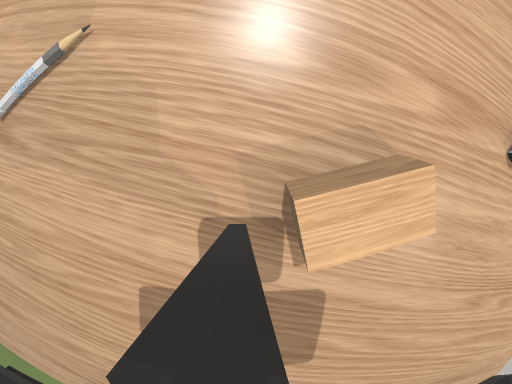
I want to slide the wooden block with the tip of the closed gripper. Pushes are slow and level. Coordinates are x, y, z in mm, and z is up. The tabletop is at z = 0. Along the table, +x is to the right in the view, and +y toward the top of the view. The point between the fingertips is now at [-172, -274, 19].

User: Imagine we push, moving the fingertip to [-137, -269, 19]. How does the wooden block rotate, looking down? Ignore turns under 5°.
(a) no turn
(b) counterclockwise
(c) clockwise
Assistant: a

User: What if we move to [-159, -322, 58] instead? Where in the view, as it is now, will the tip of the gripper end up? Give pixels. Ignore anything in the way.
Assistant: [263, 356]

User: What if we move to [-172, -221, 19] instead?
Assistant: [236, 129]
